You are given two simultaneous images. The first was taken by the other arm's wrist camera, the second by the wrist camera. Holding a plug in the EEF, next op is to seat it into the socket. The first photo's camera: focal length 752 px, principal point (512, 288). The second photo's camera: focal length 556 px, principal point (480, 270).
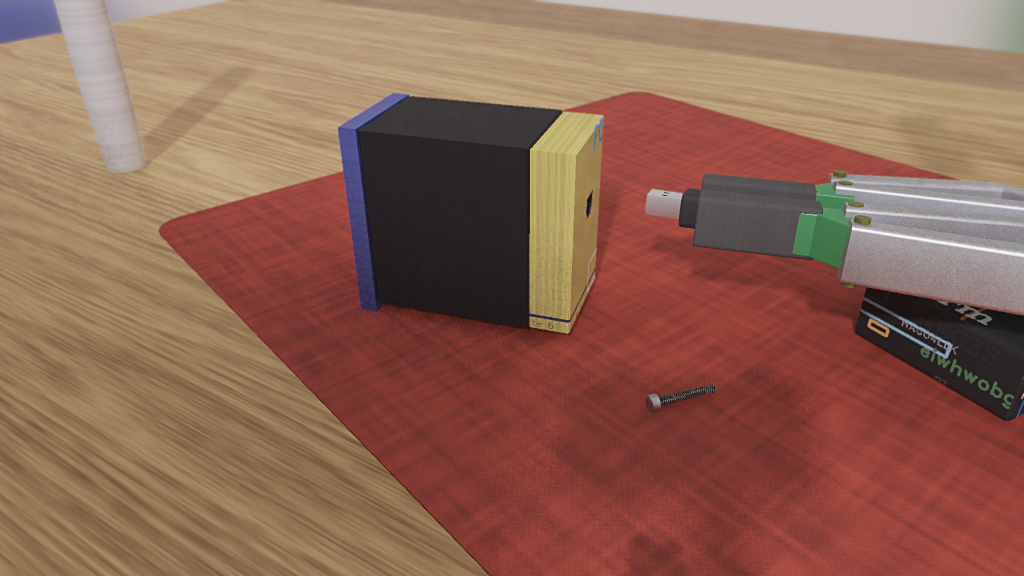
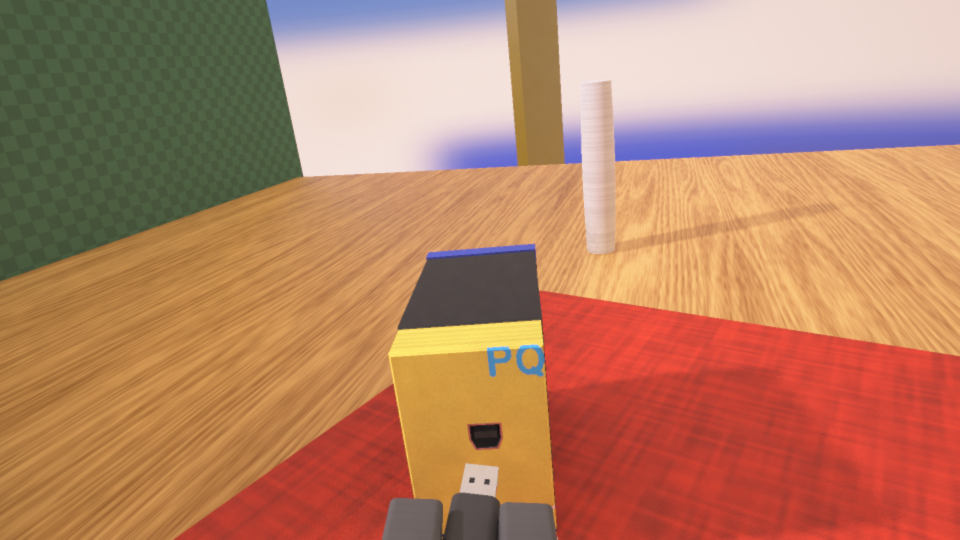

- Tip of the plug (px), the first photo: (648, 201)
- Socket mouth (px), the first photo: (589, 205)
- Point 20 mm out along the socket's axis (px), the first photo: (644, 212)
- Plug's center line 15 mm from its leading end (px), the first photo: (691, 208)
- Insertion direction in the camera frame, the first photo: [-0.95, -0.15, 0.28]
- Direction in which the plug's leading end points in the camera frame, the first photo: [-0.93, -0.18, 0.32]
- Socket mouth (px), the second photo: (485, 436)
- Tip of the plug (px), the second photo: (481, 476)
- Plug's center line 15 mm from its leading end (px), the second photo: (473, 524)
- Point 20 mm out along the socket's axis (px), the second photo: (482, 486)
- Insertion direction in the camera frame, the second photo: [0.06, -0.35, 0.94]
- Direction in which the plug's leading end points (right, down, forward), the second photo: [0.12, -0.35, 0.93]
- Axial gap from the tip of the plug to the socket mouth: 20.9 mm
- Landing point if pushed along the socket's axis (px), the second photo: (485, 424)
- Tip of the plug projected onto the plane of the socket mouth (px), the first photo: (589, 194)

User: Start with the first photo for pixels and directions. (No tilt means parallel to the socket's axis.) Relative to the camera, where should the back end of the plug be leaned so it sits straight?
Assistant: Away from the camera

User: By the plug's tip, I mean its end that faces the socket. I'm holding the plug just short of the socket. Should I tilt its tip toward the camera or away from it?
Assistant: Toward the camera.

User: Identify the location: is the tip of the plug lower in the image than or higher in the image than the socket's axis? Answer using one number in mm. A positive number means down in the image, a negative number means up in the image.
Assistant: -3.7

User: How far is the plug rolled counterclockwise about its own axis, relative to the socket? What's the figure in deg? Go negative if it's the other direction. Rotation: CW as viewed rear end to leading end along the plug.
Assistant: -8

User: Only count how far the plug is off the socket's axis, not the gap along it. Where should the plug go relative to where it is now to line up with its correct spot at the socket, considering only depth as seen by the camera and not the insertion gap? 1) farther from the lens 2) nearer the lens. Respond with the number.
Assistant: 1

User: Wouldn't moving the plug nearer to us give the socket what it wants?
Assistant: No

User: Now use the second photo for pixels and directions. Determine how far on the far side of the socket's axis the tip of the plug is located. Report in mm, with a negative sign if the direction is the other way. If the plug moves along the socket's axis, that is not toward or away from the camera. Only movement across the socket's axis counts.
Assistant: -3.9

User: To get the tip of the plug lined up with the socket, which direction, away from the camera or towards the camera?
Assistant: Away
